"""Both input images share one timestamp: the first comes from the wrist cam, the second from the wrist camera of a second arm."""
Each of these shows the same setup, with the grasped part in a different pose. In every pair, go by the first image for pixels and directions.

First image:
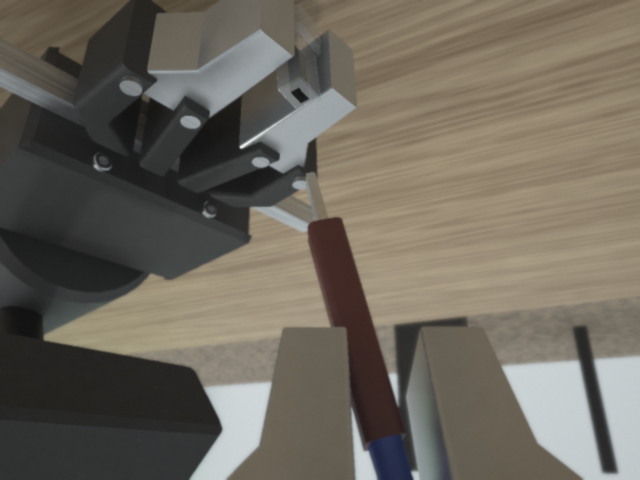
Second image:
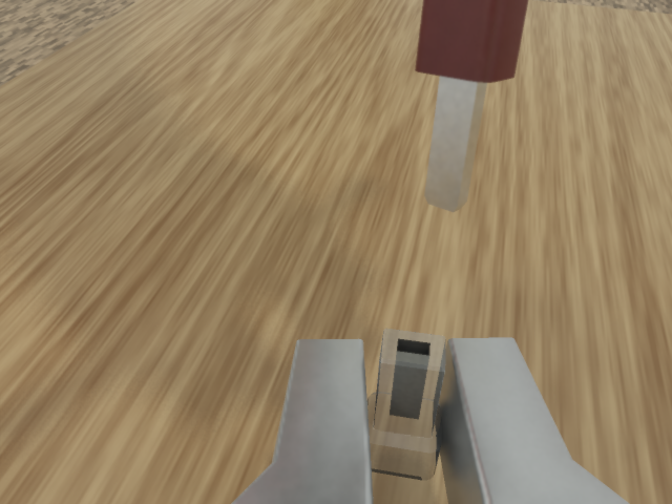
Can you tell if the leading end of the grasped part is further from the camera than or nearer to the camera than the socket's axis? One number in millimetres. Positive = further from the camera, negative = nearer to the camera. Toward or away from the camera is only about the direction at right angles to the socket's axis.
+1.0

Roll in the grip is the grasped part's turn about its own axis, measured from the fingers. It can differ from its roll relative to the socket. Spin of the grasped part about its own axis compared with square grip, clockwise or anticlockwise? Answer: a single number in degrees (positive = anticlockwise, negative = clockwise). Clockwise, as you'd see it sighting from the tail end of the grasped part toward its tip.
0

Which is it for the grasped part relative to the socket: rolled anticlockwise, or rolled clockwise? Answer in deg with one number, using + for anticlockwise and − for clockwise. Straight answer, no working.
-32

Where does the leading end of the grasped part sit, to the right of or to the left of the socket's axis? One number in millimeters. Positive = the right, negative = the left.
+0.5
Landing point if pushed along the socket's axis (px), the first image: [302, 98]
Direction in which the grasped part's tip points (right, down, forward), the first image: [-0.22, -0.81, 0.54]
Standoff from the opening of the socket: 21.4 mm

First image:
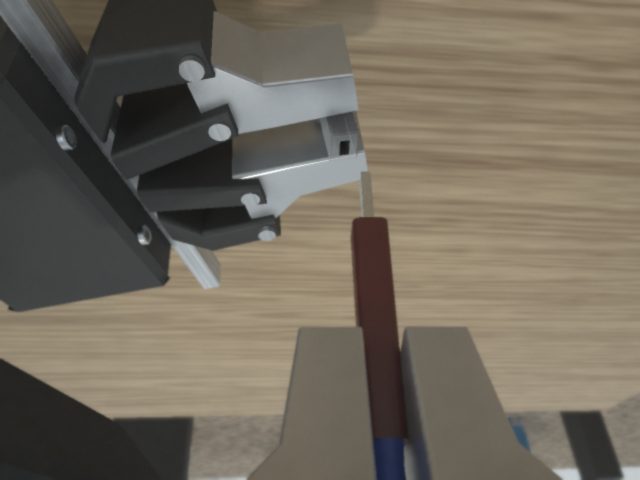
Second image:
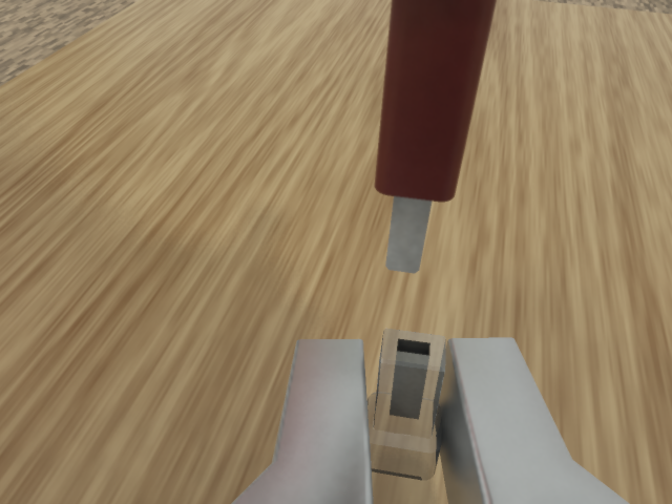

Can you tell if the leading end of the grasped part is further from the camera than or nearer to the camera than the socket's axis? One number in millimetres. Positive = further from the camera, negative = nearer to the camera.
-2.0

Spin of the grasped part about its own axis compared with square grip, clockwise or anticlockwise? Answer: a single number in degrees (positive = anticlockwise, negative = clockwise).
0

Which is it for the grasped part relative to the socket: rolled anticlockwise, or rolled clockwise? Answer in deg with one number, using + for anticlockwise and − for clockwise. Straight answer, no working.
0

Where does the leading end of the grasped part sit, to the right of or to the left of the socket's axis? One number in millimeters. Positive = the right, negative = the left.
+2.4
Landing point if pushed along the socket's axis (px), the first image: [353, 138]
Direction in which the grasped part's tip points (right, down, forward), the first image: [-0.01, -0.82, 0.57]
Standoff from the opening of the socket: 11.4 mm

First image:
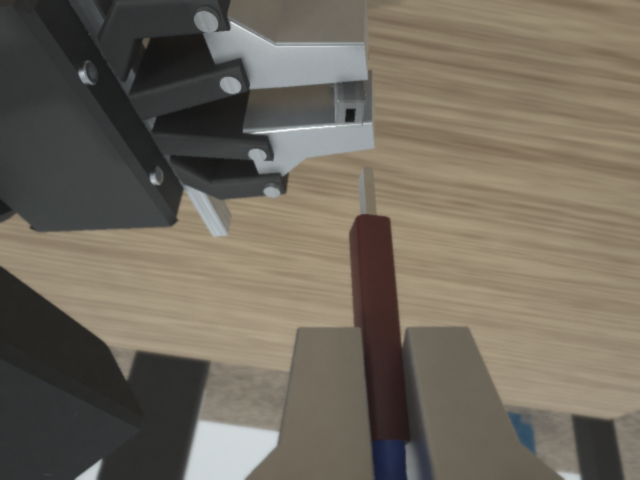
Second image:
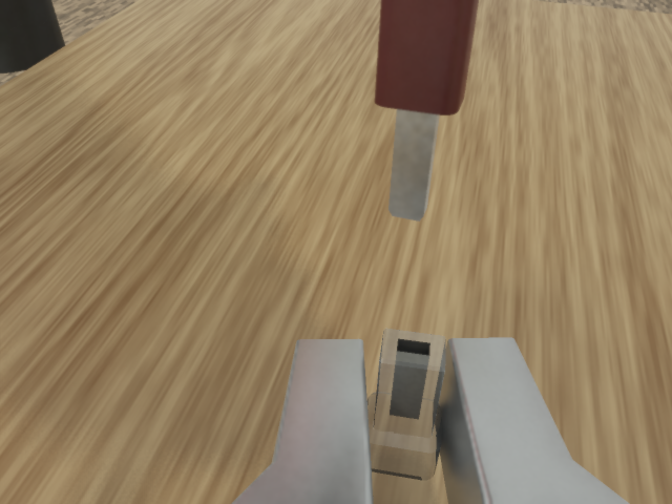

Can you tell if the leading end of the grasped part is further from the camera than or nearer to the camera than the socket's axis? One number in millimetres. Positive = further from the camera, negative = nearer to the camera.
-2.4

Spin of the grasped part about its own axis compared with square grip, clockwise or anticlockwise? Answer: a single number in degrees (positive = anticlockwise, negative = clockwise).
-10

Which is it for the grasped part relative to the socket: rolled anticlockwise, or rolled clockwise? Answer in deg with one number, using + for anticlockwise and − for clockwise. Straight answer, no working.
-9

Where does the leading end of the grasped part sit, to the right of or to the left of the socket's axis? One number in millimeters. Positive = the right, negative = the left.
+2.4
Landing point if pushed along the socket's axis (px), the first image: [360, 106]
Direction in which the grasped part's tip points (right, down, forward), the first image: [-0.01, -0.84, 0.54]
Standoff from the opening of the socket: 18.5 mm

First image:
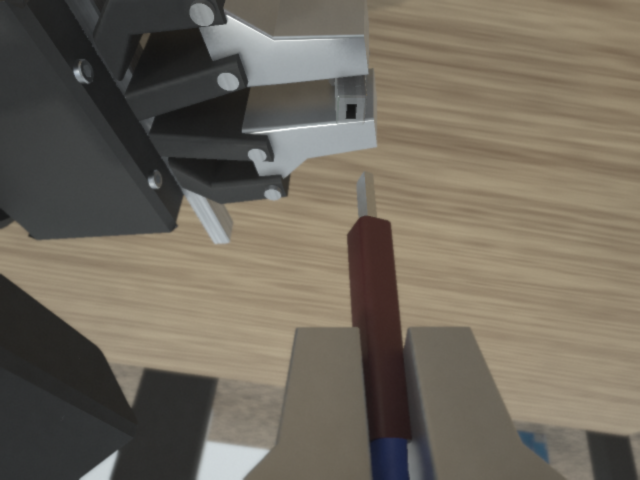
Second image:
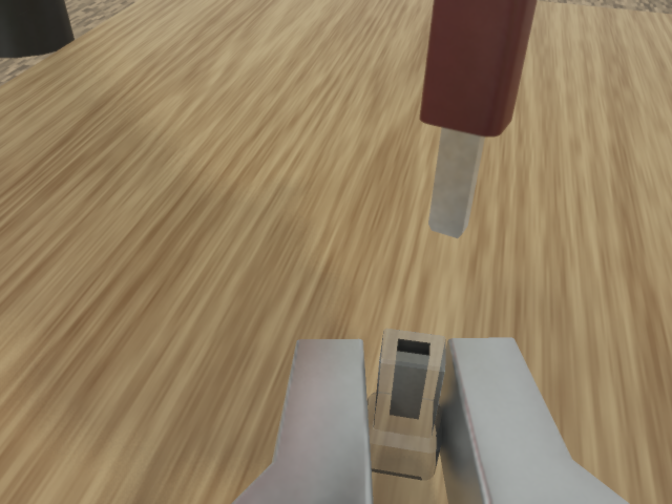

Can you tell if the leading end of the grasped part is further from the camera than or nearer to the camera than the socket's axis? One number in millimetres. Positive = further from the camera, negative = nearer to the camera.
+2.2

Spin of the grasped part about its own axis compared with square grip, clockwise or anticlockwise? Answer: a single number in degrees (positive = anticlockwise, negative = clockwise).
-20

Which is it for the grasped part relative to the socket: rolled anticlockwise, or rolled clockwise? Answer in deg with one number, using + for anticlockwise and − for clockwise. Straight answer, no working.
-20

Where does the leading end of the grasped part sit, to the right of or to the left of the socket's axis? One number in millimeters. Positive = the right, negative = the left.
+1.8
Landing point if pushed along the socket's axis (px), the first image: [359, 118]
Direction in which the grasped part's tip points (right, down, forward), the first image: [-0.01, -0.82, 0.57]
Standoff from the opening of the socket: 17.0 mm
